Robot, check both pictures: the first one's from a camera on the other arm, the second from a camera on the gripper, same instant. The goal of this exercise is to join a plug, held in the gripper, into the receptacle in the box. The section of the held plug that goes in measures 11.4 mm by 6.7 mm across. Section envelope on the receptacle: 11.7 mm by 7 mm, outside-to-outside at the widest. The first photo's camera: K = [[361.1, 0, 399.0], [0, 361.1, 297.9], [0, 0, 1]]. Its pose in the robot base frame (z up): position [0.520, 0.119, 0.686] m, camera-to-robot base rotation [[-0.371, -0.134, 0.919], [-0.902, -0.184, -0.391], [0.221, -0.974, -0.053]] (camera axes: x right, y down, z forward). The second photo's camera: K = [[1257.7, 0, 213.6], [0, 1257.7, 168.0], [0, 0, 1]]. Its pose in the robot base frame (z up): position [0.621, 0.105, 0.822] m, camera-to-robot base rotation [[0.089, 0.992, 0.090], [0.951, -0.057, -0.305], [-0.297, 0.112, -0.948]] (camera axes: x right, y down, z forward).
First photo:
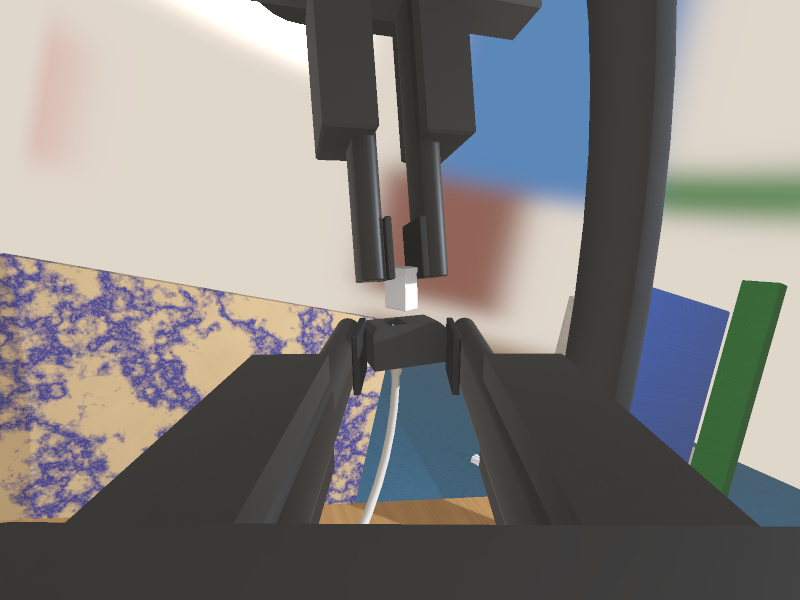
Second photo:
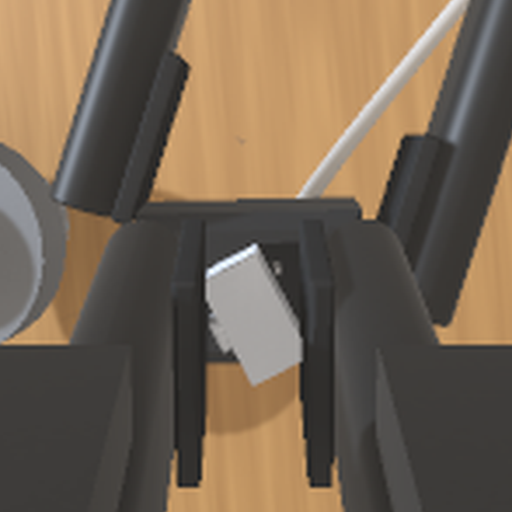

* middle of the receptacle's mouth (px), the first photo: (394, 321)
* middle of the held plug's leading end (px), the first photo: (401, 308)
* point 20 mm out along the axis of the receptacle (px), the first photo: (392, 271)
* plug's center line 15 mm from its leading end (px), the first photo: (400, 270)
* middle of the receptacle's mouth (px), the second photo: (277, 288)
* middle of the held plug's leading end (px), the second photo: (254, 296)
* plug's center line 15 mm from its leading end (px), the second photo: (254, 318)
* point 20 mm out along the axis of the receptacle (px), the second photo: (281, 321)
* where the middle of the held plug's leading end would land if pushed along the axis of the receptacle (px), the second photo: (254, 288)
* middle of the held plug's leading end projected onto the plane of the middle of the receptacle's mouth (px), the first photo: (401, 320)
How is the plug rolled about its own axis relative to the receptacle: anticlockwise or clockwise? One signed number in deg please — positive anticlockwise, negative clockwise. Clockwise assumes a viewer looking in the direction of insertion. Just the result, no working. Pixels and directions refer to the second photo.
26.7
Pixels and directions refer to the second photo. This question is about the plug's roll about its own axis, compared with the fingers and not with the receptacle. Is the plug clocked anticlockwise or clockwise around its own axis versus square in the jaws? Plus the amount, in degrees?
anticlockwise, 27.8°
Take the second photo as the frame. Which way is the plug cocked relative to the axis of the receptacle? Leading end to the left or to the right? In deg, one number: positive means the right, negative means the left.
0.0
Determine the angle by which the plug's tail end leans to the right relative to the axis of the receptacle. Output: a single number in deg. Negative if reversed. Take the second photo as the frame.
0.0
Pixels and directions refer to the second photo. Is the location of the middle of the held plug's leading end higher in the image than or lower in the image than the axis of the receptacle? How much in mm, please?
lower, 0.1 mm
